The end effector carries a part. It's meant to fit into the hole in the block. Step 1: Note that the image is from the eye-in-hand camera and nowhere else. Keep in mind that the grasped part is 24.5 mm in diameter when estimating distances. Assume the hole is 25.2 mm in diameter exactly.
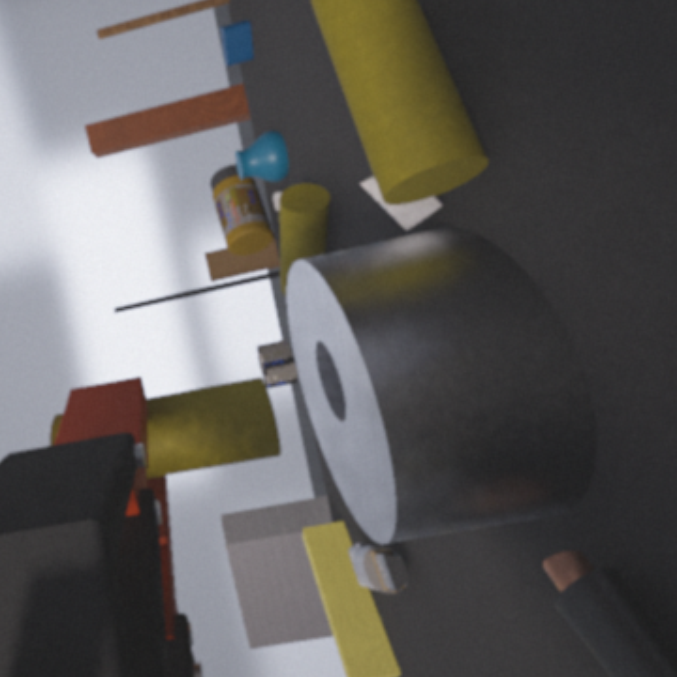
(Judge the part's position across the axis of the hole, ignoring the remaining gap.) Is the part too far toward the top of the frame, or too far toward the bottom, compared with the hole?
Too far toward the bottom
